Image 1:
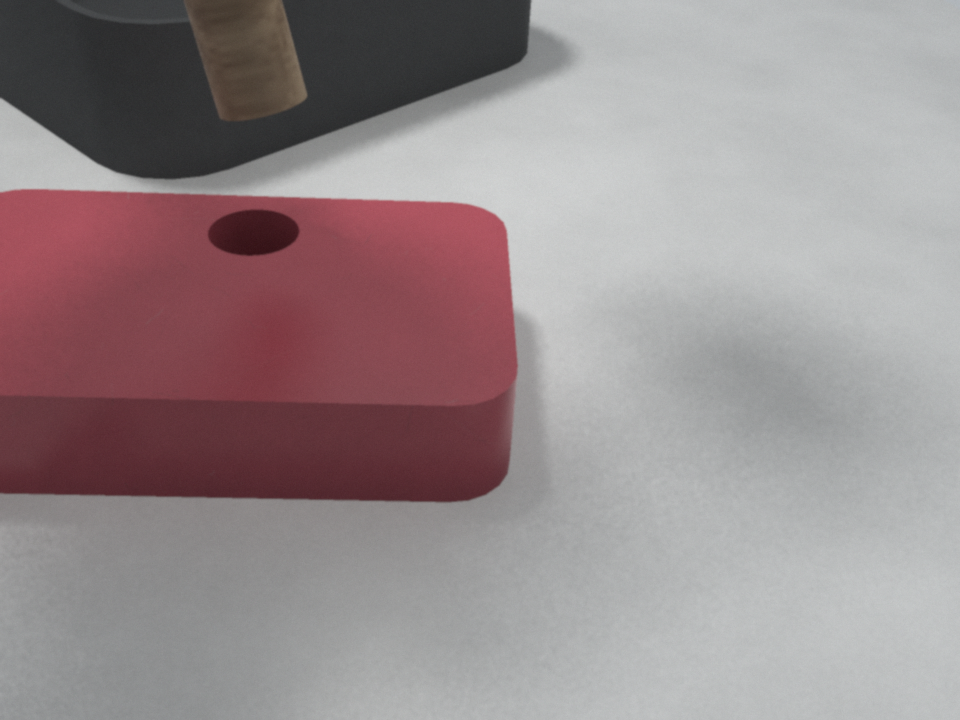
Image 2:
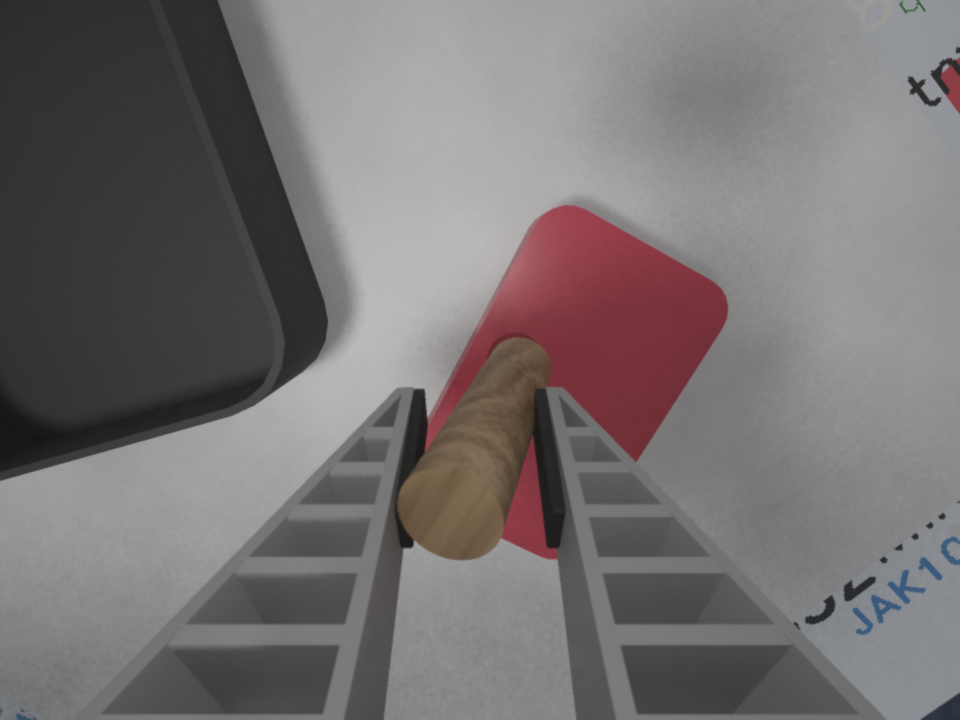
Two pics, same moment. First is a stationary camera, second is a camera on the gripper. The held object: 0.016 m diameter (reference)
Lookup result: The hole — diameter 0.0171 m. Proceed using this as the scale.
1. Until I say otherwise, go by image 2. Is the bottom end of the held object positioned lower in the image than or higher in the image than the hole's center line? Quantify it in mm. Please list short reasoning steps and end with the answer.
Tip at (519, 367), hole at (514, 359)
Gap along the axis ≈ 25.0 mm
Pushed straight in, it lands at (513, 348)
Its miss has a component of 11.9 px toward the top of the picture
Scale that way ≈ 3.2 px/mm
Offset = 11.9 / 3.2 = 3.7 mm
=> higher, 3.7 mm
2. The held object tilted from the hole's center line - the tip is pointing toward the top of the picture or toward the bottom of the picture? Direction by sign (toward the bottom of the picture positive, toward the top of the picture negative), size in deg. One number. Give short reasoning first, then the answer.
Tip at (519, 367)
50 mm back along its center line: (467, 478)
If it were straight, that would be at (545, 443)
The difference has a component of 40.1 px toward the bottom of the picture
At about 5.87 px/mm, that's 40.1 / 5.87 = 6.8 mm
Its rear end leans asin(6.8 / 50) = 8° that way, so its tip points toward the top of the picture
=> -8
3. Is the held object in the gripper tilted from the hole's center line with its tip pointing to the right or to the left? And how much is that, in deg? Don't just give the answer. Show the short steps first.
Tip at (519, 367)
50 mm back along its center line: (467, 478)
If it were straight, that would be at (545, 443)
The difference has a component of 77.5 px to the left
At about 6.31 px/mm, that's 77.5 / 6.31 = 12.3 mm
Its rear end leans asin(12.3 / 50) = 14° that way, so its tip points to the right
=> right, 14 degrees
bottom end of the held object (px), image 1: (263, 105)
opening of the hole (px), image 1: (253, 231)
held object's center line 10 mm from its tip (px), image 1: (247, 50)
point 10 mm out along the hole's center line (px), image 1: (250, 185)
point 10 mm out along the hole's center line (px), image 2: (517, 367)
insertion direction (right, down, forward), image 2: [0.00, -0.22, 0.98]
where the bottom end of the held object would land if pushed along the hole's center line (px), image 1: (271, 226)
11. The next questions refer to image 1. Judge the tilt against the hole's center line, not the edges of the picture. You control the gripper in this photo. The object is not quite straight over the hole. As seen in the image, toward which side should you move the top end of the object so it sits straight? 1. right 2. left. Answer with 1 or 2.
1
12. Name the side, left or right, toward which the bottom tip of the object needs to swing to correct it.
left
